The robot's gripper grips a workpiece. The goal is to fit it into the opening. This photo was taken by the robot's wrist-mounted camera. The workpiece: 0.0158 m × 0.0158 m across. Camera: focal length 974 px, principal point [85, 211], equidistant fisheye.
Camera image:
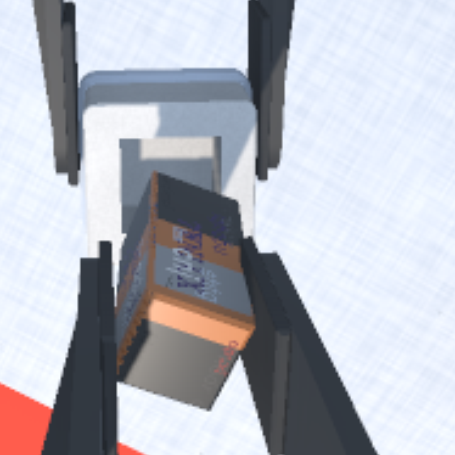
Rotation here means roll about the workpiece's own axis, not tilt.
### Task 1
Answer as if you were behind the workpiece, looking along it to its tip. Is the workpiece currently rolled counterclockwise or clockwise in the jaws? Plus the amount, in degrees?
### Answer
clockwise, 21.2°
